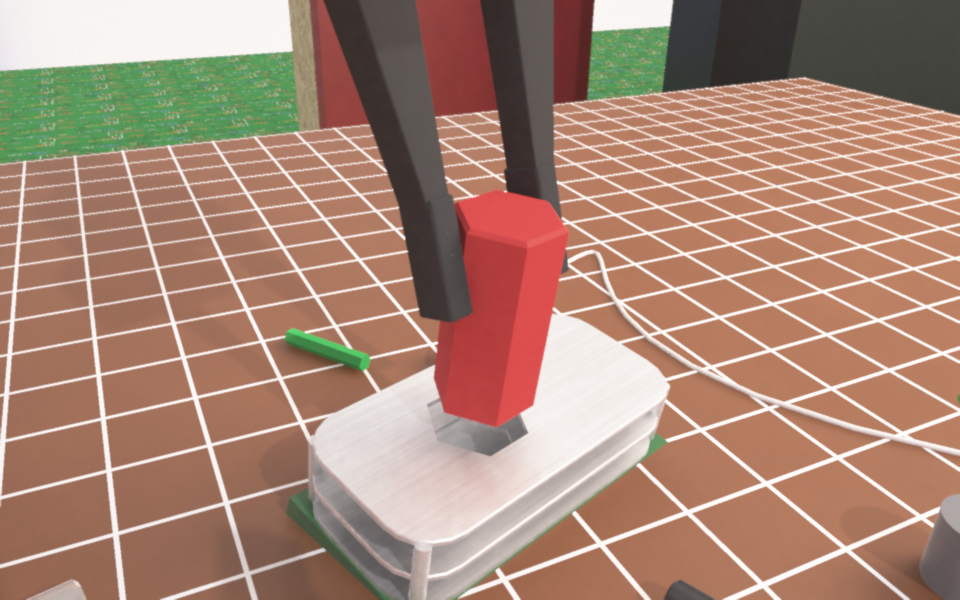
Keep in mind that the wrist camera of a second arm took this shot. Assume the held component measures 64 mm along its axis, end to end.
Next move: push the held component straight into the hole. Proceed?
Yes. It's lined up and straight, so push it straight in.

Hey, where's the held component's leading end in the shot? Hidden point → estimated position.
(482, 394)

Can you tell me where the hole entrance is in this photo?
(477, 418)

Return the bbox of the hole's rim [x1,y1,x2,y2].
[428, 386, 526, 454]

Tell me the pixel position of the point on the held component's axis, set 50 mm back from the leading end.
(503, 259)

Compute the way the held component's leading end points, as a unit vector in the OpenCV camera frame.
[-0.11, 0.83, 0.54]

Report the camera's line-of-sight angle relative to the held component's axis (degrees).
50 deg

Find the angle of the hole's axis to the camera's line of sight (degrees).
49 deg

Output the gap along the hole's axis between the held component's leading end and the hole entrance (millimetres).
11 mm

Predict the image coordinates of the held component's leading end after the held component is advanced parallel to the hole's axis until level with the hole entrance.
(478, 419)

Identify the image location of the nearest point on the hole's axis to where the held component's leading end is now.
(481, 393)

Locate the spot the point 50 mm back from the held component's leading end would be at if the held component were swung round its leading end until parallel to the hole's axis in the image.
(503, 259)
